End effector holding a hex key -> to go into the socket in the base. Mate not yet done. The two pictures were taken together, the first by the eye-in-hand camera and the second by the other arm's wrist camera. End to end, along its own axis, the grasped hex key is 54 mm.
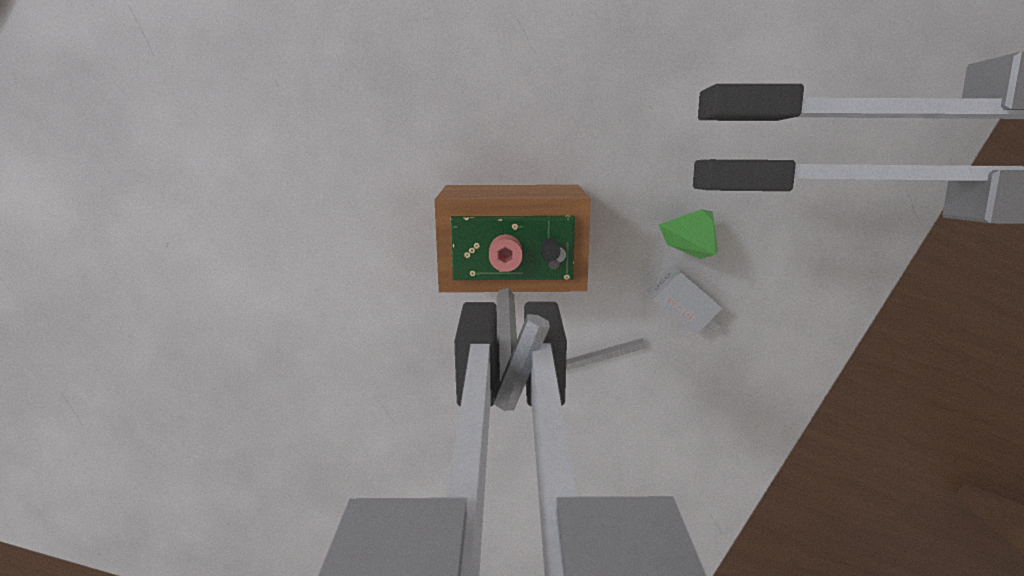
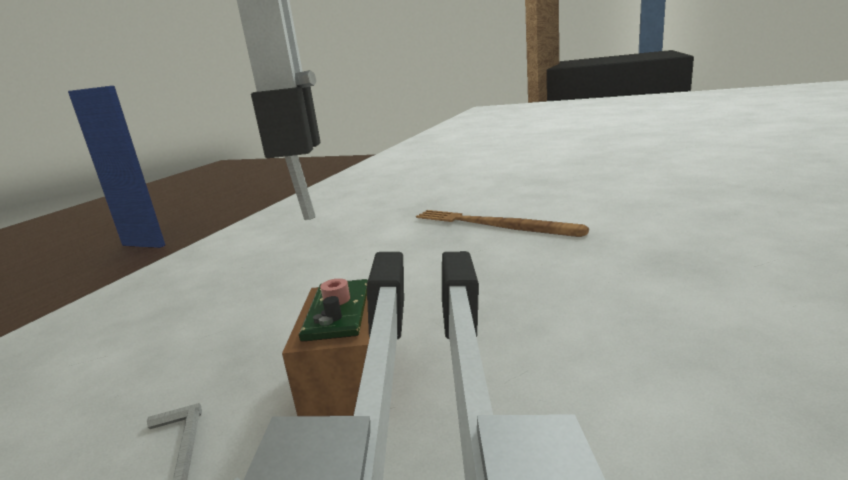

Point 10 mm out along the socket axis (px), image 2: x=329, y=262
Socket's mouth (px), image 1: x=505, y=255
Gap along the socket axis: 30.0 mm
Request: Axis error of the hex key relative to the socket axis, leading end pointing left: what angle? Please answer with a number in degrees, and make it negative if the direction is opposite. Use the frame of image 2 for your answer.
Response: -5
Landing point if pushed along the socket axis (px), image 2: x=323, y=285
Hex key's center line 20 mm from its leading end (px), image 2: x=295, y=170
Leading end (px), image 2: x=310, y=218
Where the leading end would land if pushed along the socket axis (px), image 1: x=505, y=267
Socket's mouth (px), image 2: x=333, y=284
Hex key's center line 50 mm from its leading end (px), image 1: x=508, y=389
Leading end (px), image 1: x=505, y=295
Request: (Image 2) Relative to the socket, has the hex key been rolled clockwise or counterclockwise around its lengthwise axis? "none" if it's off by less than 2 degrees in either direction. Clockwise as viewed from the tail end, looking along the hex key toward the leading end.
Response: Clockwise
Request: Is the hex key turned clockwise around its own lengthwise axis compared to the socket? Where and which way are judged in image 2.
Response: Yes
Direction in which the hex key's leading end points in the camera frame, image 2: [0.19, 0.91, 0.37]
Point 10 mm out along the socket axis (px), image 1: x=505, y=263
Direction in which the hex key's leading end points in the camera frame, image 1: [-0.02, -0.39, 0.92]
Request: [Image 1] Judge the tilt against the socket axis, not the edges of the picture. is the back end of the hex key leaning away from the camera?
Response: yes
